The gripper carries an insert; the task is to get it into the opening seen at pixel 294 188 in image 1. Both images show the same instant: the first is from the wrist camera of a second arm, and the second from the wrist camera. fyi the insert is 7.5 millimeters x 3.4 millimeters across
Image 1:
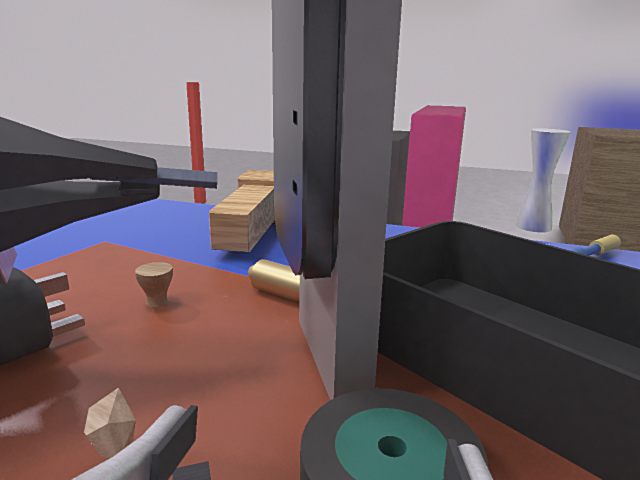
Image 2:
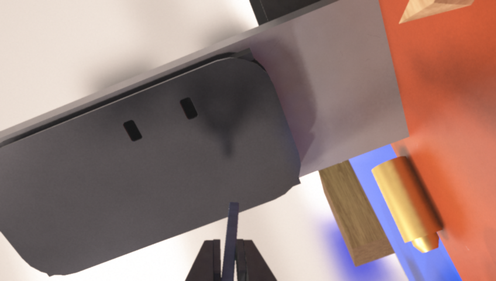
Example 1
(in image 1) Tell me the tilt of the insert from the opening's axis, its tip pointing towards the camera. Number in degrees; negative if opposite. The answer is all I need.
-1
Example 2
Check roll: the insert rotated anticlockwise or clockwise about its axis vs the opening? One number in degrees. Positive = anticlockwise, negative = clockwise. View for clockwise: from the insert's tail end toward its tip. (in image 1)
-24
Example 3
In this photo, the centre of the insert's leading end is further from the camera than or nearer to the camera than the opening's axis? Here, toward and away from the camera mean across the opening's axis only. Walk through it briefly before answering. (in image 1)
Image 1: tip at (217, 180), opening at (294, 188)
Image 2: tip at (233, 210), opening at (189, 108)
Let g be the gap along the axis, d the offset away from image 1's camera, and s the offset downward in image 1
s ≈ -3.8 mm
In image 1 it looks 31.5 mm out along the axis: 0.98 g + 0.18 d = 31.5
In image 2 it looks 22.5 mm across the axis (right is positive): 0.73 d + 0.68 s = 22.5
Solving: g = 25.8 mm, d = 34.4 mm
So: Further
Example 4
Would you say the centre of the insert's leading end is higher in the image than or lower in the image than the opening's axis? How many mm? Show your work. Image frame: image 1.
Tip at (217, 180), opening at (294, 188)
Gap along the axis ≈ 25.8 mm
Pushed straight in, it lands at (279, 178)
Its miss has a component of 10.0 px toward the top of the picture
Scale that way ≈ 2.61 px/mm
Offset = 10.0 / 2.61 = 3.8 mm
So: Higher, 3.8 mm
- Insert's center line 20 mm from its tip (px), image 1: (165, 176)
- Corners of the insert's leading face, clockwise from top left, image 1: (217, 171), (217, 182), (216, 189), (216, 178)
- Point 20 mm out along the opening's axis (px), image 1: (237, 190)
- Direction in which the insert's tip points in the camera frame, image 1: [0.96, 0.05, 0.26]
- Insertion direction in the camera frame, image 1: [0.97, -0.06, 0.23]
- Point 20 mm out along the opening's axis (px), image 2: (185, 127)
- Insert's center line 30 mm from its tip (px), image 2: (228, 272)
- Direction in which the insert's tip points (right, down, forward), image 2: [0.02, -0.44, 0.90]
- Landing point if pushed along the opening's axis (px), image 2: (231, 176)
